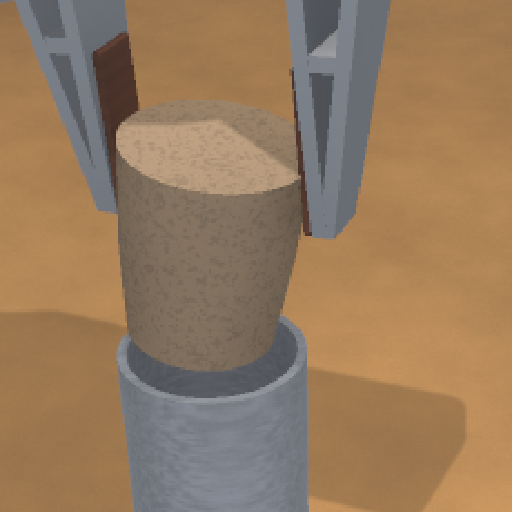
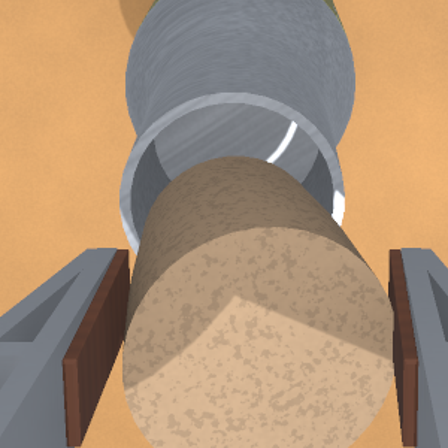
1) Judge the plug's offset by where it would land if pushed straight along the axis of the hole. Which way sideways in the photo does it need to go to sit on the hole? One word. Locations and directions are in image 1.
right
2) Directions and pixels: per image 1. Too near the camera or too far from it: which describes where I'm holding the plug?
Too near the camera.
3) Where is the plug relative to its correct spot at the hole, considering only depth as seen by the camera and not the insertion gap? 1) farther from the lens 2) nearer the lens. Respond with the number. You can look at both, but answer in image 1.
2
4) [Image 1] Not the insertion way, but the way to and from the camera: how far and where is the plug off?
3.2 mm too close to the camera
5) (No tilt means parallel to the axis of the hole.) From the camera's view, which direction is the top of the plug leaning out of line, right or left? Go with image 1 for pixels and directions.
Right
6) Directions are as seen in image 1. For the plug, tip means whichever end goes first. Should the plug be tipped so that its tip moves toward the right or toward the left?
Its tip should move toward the right.
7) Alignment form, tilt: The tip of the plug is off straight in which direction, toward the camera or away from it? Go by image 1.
The tip is off straight by 3° away from the camera.
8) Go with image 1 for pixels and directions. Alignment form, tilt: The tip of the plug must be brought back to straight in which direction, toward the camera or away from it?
The tip must be brought back 3° toward the camera.
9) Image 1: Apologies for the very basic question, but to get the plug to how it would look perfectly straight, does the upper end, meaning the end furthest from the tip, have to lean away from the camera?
Yes
